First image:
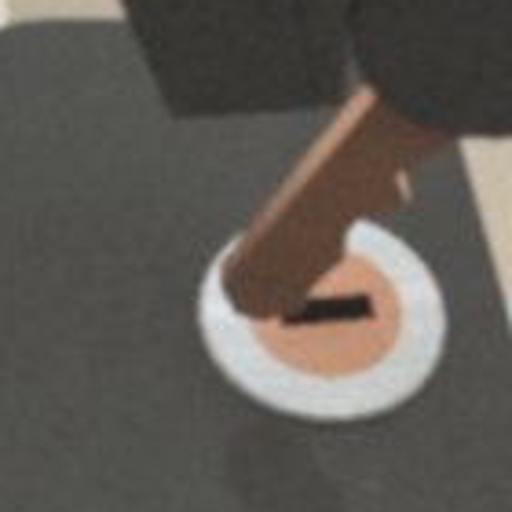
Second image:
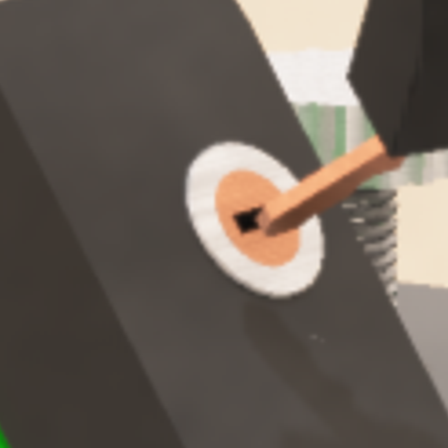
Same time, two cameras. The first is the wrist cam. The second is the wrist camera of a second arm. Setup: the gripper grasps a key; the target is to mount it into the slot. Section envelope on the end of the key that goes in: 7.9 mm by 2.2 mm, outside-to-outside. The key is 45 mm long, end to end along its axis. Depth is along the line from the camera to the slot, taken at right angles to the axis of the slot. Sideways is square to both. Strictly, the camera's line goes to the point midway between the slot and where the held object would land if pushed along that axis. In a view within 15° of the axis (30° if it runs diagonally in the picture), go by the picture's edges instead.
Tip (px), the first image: (248, 307)
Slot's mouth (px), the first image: (326, 310)
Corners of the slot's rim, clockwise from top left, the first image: (275, 300), (370, 292), (376, 319), (280, 328)
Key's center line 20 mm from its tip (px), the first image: (371, 166)
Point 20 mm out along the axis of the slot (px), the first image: (359, 179)
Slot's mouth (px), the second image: (258, 218)
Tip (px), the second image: (264, 228)
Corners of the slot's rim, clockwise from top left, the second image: (230, 214), (275, 202), (285, 221), (241, 234)
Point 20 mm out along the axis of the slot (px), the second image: (352, 147)
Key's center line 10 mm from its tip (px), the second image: (327, 189)
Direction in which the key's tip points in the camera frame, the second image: [-0.83, 0.41, 0.38]
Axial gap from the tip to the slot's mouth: 7.6 mm
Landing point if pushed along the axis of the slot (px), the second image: (229, 254)
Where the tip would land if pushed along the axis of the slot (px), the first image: (241, 352)

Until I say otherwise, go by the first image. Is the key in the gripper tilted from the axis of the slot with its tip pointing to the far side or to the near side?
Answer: Near side

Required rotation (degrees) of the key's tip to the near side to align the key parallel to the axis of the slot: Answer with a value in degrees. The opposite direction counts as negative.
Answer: -8

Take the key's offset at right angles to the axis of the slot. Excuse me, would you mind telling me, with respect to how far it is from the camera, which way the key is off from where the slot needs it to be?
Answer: Too near the camera

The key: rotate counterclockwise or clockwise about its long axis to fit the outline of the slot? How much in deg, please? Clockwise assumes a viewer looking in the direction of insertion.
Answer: 11 degrees counterclockwise

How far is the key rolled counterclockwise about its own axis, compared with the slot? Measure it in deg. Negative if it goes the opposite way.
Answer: -11

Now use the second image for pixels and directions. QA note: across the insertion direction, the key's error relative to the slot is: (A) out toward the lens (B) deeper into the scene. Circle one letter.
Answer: A

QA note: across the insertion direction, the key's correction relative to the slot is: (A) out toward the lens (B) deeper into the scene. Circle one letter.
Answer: B
